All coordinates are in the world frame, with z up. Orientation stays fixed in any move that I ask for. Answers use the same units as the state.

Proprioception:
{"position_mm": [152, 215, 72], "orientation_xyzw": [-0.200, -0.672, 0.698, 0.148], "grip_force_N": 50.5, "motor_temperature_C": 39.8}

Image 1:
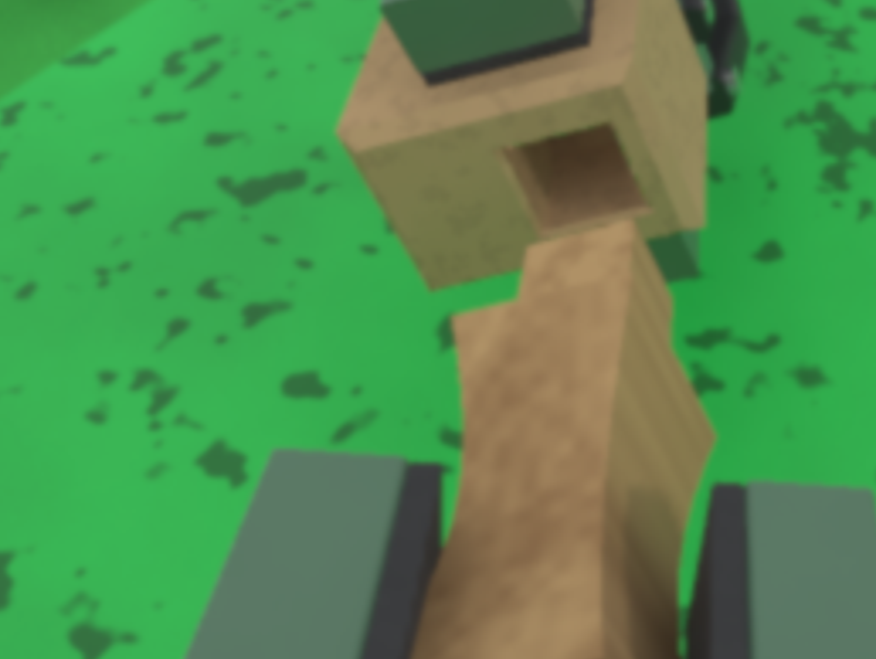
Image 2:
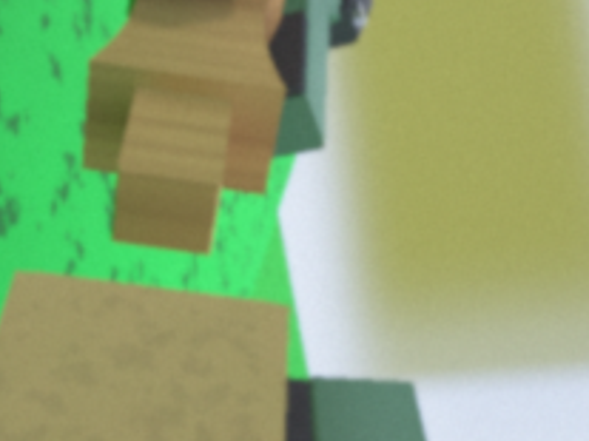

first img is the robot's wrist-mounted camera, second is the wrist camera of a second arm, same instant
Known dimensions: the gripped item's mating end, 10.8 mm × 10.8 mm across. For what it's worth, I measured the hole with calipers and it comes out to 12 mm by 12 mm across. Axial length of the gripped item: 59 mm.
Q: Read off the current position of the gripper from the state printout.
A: [152, 215, 72]
